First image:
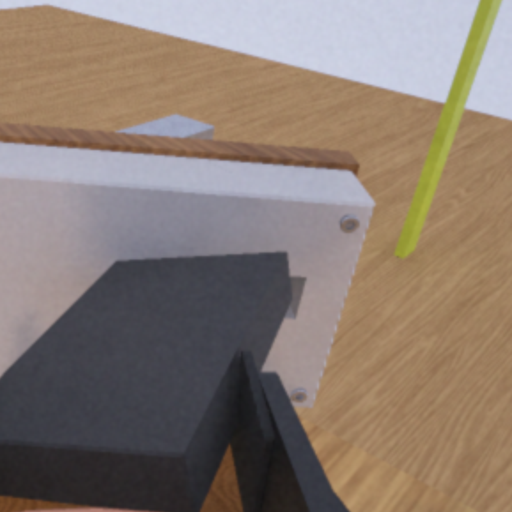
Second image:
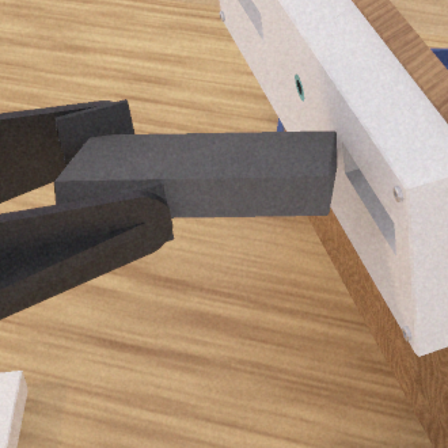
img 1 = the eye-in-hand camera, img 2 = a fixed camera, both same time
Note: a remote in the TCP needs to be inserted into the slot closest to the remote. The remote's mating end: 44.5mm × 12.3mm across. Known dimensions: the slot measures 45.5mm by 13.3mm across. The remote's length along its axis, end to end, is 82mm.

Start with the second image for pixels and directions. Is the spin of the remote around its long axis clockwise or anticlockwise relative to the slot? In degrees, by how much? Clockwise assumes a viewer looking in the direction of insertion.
anticlockwise, 18°
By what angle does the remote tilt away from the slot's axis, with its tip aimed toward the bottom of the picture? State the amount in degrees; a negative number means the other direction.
+15
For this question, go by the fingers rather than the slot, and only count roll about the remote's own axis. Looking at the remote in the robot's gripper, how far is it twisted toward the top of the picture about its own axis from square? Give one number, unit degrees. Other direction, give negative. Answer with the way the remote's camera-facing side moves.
+14
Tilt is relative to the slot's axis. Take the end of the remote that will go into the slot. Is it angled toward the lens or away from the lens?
Toward the lens
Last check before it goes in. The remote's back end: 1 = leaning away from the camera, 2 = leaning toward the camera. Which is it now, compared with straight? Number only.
1
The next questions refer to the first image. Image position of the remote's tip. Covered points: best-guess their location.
(201,278)
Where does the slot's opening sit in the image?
(217,292)
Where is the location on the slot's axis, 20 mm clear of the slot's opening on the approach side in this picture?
(227,332)
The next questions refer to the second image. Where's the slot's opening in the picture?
(368,196)
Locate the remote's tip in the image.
(333,170)
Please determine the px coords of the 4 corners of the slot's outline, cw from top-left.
(341,140), (394,223), (396,257), (344,173)
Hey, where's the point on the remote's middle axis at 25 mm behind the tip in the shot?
(253,172)
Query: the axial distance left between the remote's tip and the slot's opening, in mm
8.7 mm
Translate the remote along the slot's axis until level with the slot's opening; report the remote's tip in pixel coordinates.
(358,163)
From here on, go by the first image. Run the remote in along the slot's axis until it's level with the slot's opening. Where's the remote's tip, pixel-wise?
(197,262)
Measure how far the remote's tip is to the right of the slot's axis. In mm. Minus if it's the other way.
-3.3
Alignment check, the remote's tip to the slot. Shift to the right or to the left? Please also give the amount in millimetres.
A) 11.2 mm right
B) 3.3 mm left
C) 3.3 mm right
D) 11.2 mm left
C
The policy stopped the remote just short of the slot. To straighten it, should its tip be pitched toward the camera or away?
Its tip should be pitched toward the camera.
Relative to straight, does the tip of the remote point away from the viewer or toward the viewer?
away
